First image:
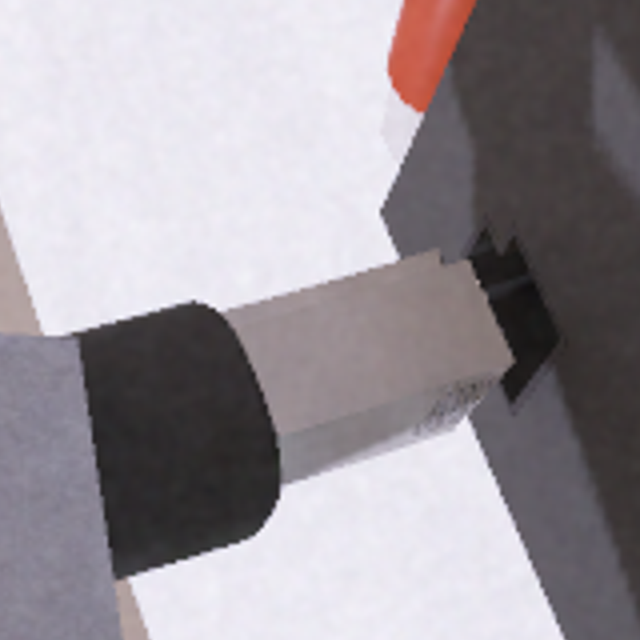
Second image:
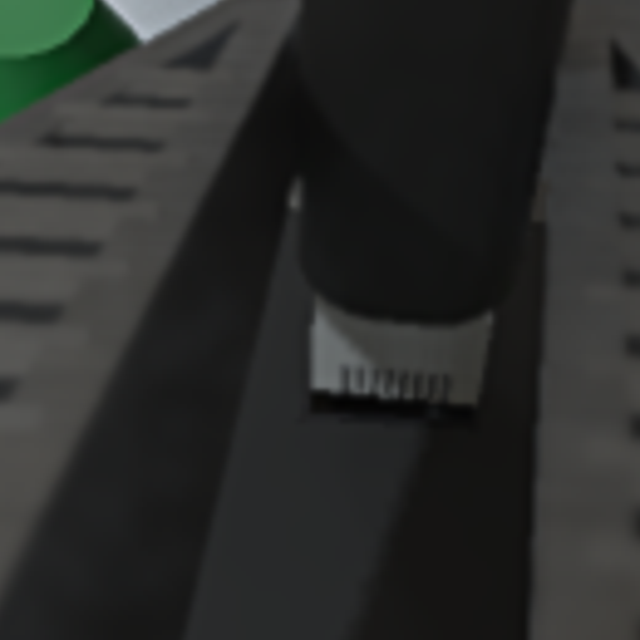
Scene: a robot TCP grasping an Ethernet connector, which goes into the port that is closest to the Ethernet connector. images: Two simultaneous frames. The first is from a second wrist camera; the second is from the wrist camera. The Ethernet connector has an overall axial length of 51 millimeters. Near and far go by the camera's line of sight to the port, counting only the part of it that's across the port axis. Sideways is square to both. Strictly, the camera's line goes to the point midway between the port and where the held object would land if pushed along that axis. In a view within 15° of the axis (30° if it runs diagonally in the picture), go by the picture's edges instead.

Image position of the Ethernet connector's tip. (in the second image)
(399, 356)
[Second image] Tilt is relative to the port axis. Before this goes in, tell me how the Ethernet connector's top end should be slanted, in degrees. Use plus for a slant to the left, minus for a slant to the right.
+5.0°
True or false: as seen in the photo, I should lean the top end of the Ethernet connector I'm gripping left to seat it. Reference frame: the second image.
True
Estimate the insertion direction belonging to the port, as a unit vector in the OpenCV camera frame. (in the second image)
[-0.01, 0.70, 0.71]
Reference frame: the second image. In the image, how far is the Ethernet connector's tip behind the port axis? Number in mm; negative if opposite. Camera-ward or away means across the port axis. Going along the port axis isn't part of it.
-0.6
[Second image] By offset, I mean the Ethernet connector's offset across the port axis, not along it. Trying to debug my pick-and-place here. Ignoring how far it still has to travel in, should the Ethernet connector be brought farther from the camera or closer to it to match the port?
Farther
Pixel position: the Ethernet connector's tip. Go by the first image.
(463, 347)
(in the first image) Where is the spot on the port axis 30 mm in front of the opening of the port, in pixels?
(29, 476)
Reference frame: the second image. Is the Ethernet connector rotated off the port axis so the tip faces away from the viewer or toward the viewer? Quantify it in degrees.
Away, 1.5°
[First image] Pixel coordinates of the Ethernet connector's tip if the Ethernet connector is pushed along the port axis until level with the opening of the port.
(518, 328)
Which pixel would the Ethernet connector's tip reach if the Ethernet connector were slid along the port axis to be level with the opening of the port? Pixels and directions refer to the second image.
(401, 381)
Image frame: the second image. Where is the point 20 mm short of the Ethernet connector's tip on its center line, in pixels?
(415, 196)
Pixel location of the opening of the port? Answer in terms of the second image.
(394, 374)
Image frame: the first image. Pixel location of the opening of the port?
(513, 323)
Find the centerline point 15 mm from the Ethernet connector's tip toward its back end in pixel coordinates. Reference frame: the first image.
(229, 419)
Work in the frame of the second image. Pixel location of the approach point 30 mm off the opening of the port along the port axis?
(375, 120)
